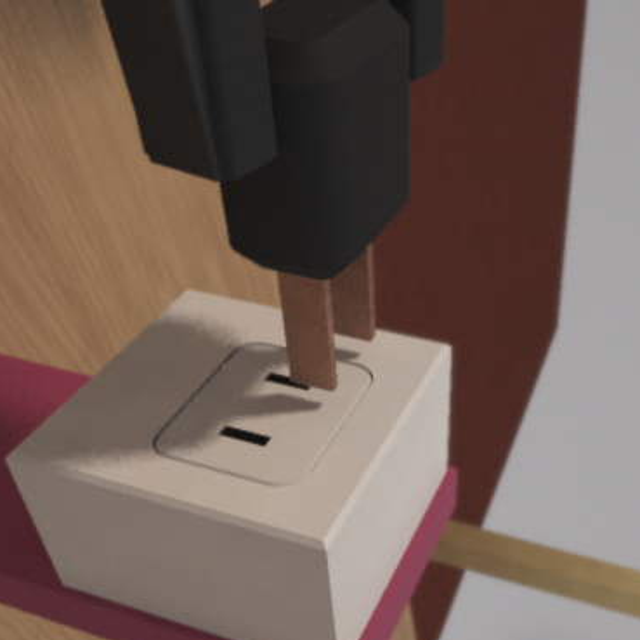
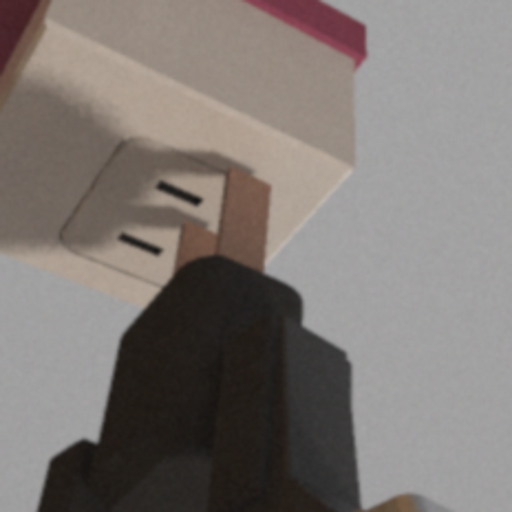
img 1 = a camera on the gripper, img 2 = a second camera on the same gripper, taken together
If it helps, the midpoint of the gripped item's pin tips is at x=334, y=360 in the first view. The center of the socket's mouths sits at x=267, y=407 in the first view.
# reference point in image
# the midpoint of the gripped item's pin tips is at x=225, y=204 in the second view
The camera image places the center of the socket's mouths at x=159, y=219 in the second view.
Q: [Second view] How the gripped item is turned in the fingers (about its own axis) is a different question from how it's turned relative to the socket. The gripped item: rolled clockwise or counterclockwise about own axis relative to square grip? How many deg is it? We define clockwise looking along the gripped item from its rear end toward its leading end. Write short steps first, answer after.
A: Across its leading end, its midline runs from x=205, y=194 to x=245, y=212
Square in the fingers, that would run from x=207, y=192 to x=242, y=215
So it's rolled about 11° counterclockwise
Answer: counterclockwise, 11 degrees
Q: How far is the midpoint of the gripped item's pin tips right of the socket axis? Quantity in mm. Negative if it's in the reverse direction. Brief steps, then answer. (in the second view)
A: Leading end at x=225, y=204, socket at x=159, y=219
Gap along the axis ≈ 2.3 mm
Pushed straight in, it lands at x=227, y=192
Its miss has a component of 62.0 px right
Scale that way ≈ 7.09 px/mm
Offset = 62.0 / 7.09 = 8.7 mm
Answer: 8.7
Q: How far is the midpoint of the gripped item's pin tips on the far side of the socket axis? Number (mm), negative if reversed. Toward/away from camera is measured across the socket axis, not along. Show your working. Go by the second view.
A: The second view: leading end at x=225, y=204, socket at x=159, y=219
The first view: leading end at x=334, y=360, socket at x=267, y=407
Let g be the gap along the axis, d the offset away from the second view's camera, and s the offset to the right in the second view
s ≈ 8.7 mm
In the second view it looks -3.8 mm out along the axis: 0.73 g + 0.68 d - 0.03 s = -3.8
In the first view it looks 5.3 mm out along the axis: 0.8 g - 0.59 d - 0.13 s = 5.3
Solving: g = 2.3 mm, d = -7.7 mm
Answer: -7.7
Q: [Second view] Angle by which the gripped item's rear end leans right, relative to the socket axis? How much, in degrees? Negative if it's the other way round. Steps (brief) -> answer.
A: Leading end at x=225, y=204
30 mm back along its center line: x=201, y=387
If it were straight, that would be at x=201, y=387
The difference has a component of 0.0 px right
At about 8.7 px/mm, that's 0.0 / 8.7 = 0.0 mm
Its rear end leans asin(0.0 / 30) = 0° that way
Answer: 0
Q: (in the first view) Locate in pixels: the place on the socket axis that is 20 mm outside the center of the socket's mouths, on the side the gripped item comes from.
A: x=246, y=273
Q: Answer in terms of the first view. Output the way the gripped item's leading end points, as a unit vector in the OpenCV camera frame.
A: [0.00, 0.70, 0.71]
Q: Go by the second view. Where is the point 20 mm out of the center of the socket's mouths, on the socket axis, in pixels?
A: x=137, y=331
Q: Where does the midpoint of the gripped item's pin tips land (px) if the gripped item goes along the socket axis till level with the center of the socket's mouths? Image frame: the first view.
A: x=335, y=373
